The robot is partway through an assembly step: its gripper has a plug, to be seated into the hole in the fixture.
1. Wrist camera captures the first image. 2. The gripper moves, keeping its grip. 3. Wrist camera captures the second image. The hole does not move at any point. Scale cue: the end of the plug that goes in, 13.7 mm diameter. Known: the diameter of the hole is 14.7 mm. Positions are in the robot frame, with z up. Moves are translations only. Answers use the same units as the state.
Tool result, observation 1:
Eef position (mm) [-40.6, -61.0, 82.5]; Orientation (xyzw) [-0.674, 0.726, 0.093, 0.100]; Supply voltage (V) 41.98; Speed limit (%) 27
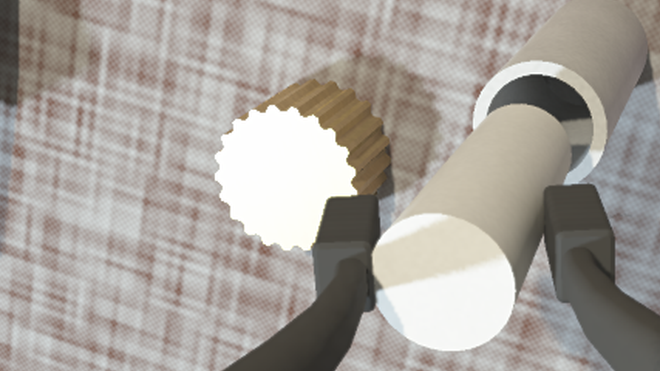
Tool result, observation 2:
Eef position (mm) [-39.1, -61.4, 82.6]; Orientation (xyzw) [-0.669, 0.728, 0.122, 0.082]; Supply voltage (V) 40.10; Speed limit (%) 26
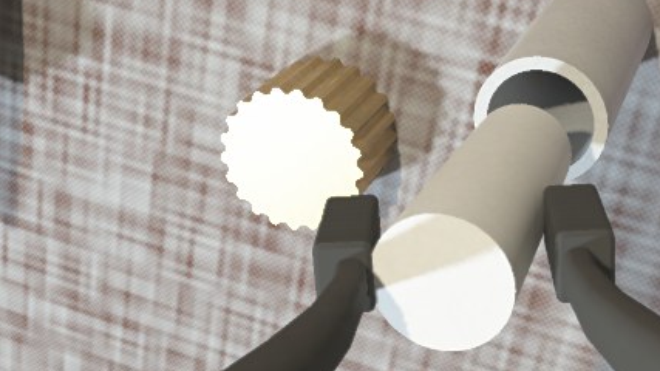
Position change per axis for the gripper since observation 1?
[1.5, -0.4, 0.1]
